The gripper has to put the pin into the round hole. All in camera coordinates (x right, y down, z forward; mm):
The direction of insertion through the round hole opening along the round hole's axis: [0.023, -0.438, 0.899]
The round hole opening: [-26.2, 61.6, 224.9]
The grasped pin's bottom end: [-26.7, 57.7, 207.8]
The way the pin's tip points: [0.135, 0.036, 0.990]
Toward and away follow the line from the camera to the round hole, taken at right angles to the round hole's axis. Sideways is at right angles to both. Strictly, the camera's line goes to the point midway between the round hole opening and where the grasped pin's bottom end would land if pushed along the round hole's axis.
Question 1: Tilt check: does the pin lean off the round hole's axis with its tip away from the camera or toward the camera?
away
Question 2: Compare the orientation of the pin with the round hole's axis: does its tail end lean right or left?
left
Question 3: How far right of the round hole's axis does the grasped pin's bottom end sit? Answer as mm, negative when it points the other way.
-2.4
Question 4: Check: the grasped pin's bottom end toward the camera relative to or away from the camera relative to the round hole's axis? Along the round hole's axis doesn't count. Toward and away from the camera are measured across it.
toward
